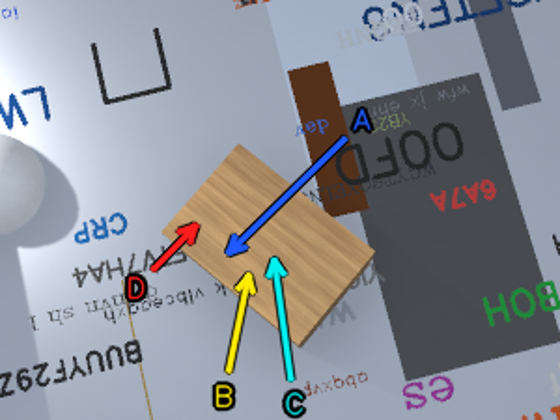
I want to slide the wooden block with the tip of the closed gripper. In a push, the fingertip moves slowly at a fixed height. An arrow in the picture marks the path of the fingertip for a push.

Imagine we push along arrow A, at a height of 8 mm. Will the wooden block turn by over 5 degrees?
Yes
